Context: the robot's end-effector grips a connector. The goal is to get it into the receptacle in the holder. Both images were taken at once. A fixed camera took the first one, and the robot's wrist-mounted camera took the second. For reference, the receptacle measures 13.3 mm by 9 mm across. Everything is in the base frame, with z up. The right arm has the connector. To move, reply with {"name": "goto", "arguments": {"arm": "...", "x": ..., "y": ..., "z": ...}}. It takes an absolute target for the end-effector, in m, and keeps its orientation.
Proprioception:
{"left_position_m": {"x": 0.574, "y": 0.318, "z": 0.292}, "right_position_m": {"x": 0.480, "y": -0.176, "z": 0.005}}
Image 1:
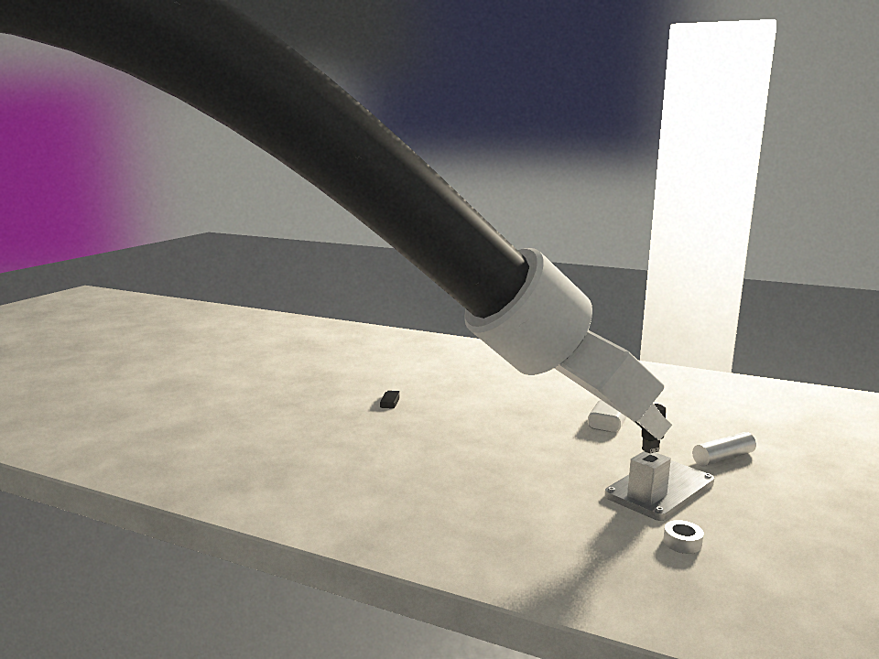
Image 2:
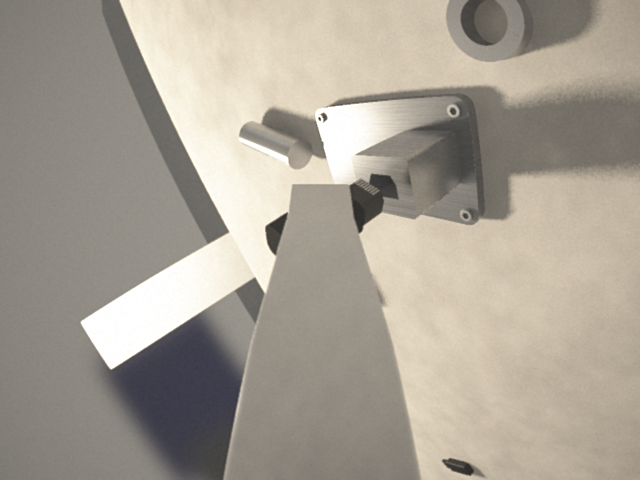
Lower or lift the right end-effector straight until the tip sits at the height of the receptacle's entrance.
{"name": "goto", "arguments": {"arm": "right", "x": 0.480, "y": -0.176, "z": -0.003}}

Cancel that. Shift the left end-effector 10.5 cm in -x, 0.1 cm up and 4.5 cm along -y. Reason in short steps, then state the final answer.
Now at {"x": 0.574, "y": 0.318, "z": 0.292}
Move by {"x": -0.105, "y": -0.045, "z": 0.001}
x: 0.574 - 0.105 = 0.469
y: 0.318 - 0.045 = 0.273
z: 0.292 + 0.001 = 0.293
So: {"name": "goto", "arguments": {"arm": "left", "x": 0.469, "y": 0.273, "z": 0.293}}
